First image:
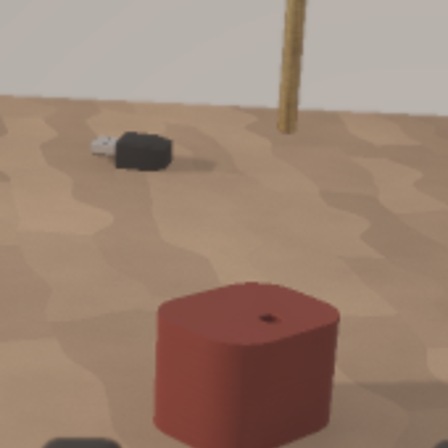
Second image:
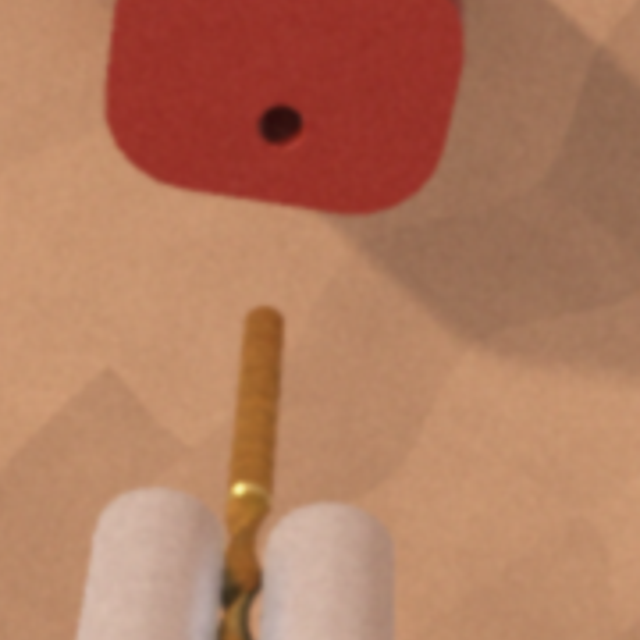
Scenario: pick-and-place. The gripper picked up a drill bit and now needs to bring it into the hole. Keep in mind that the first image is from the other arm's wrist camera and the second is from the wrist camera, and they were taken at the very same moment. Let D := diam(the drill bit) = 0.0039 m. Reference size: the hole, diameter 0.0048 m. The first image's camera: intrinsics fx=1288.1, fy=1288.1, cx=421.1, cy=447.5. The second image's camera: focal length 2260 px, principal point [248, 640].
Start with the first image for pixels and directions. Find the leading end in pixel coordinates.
[286, 131]
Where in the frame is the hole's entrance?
[271, 318]
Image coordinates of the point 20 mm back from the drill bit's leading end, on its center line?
[294, 26]
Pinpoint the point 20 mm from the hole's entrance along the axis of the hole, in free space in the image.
[278, 226]
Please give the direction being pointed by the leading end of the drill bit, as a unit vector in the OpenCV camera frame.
[-0.12, 0.90, 0.43]
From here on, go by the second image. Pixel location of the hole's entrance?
[281, 127]
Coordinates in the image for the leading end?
[264, 321]
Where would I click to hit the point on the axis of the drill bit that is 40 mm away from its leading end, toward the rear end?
[241, 586]
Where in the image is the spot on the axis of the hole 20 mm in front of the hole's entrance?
[273, 219]
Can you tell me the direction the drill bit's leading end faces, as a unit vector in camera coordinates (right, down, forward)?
[0.05, -0.63, 0.77]
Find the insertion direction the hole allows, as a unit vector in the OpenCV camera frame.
[0.05, -0.63, 0.77]
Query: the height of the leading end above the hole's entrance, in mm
39.2 mm
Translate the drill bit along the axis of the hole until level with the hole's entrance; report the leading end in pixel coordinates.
[281, 128]
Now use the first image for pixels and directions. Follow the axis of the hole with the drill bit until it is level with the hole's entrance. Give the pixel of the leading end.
[272, 318]
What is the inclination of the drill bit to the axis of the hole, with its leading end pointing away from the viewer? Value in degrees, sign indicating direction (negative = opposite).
0
